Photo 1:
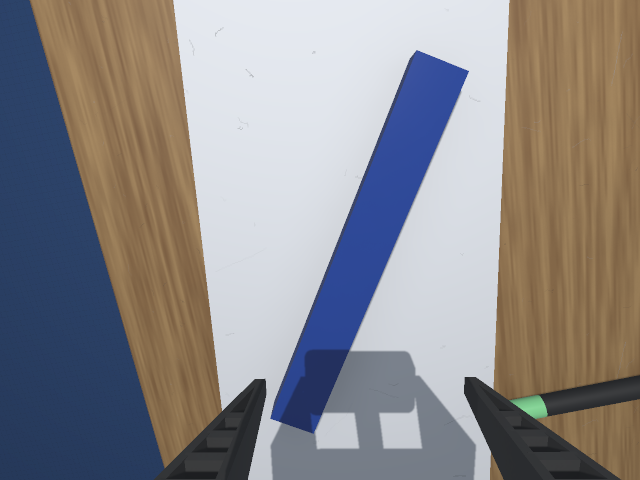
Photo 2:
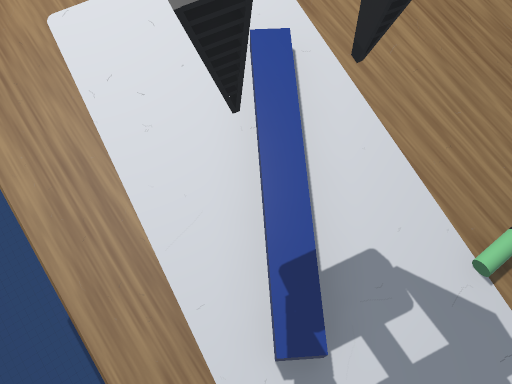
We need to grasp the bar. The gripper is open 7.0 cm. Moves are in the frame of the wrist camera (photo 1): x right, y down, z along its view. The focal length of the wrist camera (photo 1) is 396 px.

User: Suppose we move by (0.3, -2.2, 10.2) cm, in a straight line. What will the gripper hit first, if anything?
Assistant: Nothing

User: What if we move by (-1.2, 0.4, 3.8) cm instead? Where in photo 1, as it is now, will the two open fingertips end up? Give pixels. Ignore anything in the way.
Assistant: (251, 364) and (407, 362)

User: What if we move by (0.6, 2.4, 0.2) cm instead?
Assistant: (283, 449) and (479, 449)

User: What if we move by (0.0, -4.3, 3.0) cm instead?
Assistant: (275, 261) and (438, 258)

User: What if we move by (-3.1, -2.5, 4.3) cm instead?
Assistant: (212, 299) and (362, 296)
